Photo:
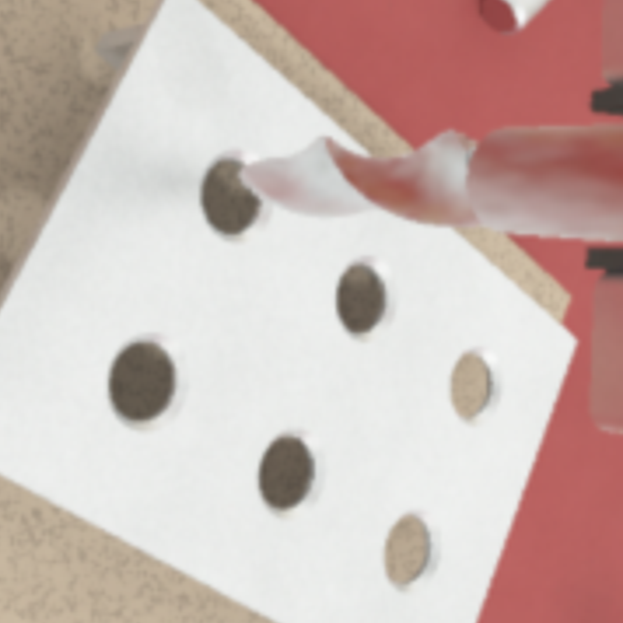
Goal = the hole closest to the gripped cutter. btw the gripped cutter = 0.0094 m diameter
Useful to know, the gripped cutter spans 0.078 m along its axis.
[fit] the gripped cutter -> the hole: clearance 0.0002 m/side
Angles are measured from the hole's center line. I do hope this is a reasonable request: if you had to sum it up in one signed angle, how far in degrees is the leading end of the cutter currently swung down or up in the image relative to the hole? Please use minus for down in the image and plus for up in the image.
+2.7°
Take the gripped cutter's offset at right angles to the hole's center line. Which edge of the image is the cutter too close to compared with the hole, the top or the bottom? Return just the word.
top
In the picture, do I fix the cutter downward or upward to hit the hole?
Fix it downward in the picture.
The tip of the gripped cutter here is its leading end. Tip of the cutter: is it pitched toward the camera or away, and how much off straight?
Away, 11.2°
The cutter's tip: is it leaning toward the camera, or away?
away
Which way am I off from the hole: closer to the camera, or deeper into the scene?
Closer to the camera.
